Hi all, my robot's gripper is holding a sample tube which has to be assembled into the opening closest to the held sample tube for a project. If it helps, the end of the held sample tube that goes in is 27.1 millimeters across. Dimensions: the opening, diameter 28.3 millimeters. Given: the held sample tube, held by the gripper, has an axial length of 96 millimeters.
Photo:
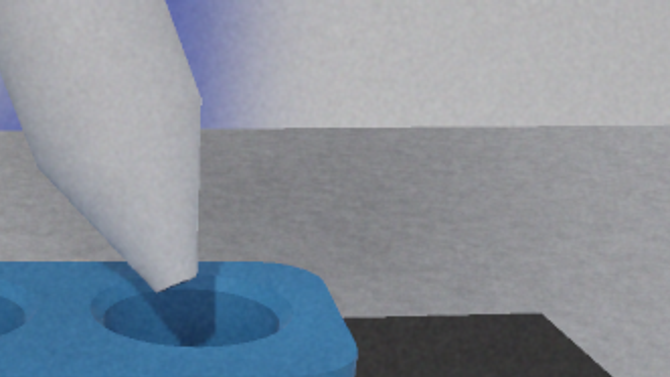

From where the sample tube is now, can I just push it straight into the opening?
No. Tilt the sample tube's rear end 23° to the right and 23° nearer to the camera, pivoting on its leading end. Move the sample tube 2.5 mm to the right and 0.7 mm further from the camera. Then slide it straight in.

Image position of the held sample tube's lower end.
(176, 284)

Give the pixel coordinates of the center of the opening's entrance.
(191, 307)

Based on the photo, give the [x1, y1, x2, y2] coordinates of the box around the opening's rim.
[103, 277, 280, 341]

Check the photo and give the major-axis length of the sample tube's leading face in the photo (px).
43 px

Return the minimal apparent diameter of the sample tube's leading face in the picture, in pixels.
2 px

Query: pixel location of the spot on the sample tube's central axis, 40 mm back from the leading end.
(80, 32)

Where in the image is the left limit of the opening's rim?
(102, 305)

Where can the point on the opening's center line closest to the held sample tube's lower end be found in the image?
(192, 283)

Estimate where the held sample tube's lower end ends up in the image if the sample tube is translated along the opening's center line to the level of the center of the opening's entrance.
(176, 308)
